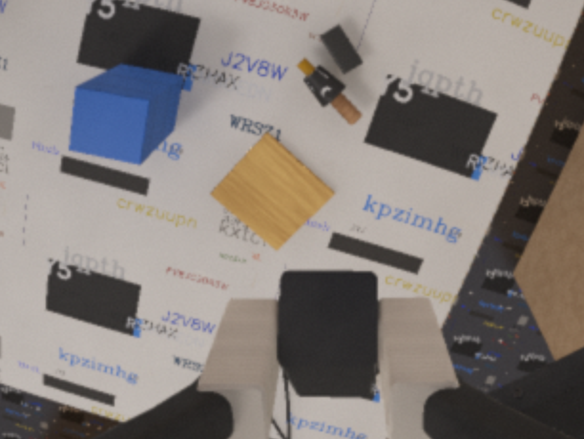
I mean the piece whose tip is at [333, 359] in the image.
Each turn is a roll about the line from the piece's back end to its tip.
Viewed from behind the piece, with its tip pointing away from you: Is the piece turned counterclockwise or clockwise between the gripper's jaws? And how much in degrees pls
clockwise, 2°
